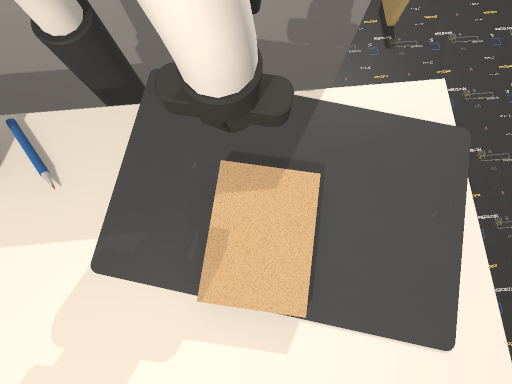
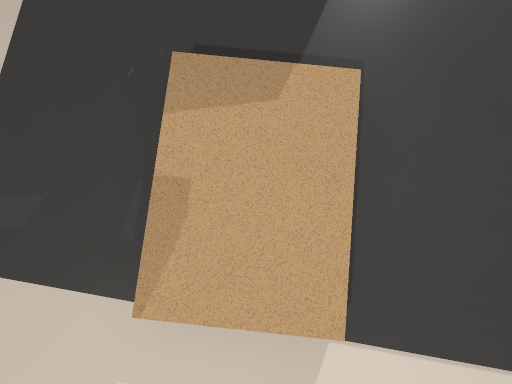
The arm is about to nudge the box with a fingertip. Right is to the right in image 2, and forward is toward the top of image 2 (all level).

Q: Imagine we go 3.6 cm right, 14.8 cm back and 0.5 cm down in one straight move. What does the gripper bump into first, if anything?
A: Nothing
